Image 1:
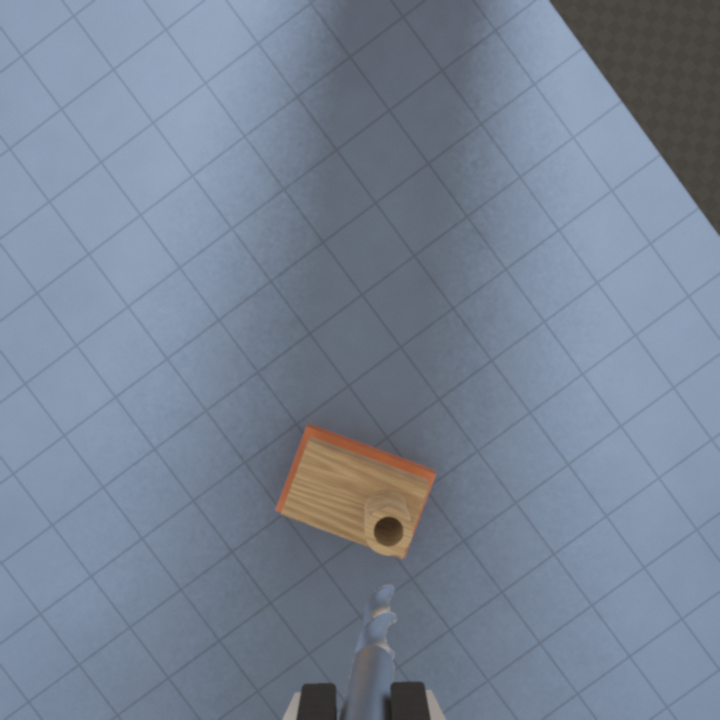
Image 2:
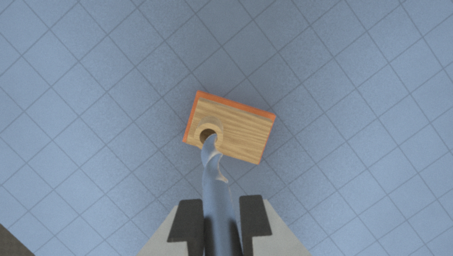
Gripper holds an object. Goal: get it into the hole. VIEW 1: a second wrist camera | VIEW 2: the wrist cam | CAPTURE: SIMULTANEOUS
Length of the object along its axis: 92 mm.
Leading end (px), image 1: [383, 596]
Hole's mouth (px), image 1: [388, 531]
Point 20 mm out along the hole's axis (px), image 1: [391, 549]
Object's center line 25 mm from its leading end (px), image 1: [379, 625]
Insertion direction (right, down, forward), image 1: [0.00, -0.03, 1.00]
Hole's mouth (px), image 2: [208, 137]
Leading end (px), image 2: [210, 141]
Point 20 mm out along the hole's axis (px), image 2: [206, 145]
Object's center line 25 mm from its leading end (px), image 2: [212, 161]
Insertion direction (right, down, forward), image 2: [-0.01, -0.21, 0.98]
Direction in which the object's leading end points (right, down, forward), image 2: [-0.09, -0.32, 0.94]
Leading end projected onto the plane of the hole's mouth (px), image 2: [213, 125]
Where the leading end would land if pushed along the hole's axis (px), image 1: [379, 551]
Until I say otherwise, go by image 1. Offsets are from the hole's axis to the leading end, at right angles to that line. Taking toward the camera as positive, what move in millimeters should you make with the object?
8 mm
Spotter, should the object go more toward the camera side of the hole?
Yes
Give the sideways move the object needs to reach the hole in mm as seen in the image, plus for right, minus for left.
+5 mm
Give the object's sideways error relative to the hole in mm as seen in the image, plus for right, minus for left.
-5 mm
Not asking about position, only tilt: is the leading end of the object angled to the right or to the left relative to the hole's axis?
Right
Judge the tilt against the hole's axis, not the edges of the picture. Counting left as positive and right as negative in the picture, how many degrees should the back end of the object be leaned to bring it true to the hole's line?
-4°
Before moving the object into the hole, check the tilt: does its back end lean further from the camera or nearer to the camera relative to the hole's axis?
Nearer
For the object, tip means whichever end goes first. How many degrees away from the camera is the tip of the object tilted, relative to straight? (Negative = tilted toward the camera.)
7°
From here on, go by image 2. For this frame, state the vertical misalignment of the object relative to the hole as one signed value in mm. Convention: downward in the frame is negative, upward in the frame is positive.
+8 mm
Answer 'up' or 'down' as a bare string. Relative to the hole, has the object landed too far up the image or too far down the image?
up
